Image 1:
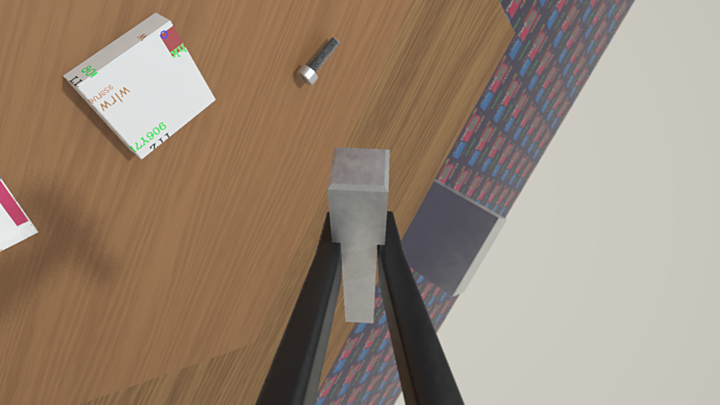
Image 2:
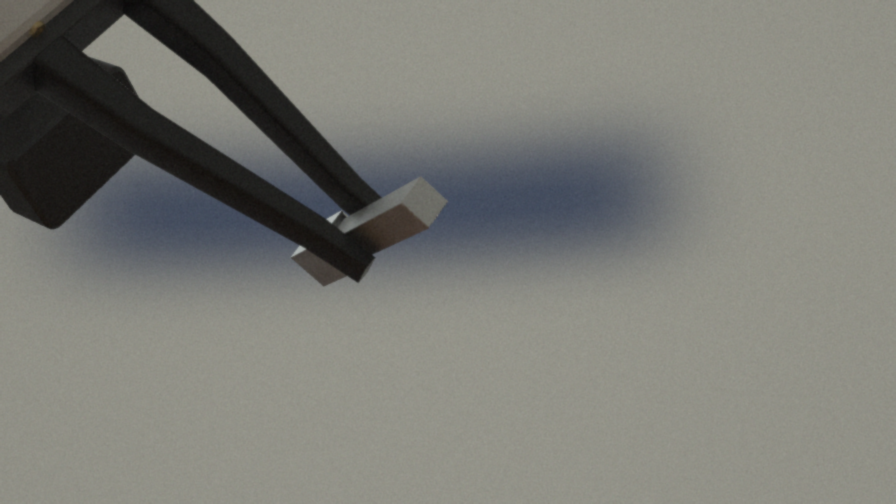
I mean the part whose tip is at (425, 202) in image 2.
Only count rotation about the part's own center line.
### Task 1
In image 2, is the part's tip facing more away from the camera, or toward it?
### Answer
Toward
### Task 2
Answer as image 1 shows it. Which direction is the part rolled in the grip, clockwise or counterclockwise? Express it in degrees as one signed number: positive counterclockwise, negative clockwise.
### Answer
-3.6
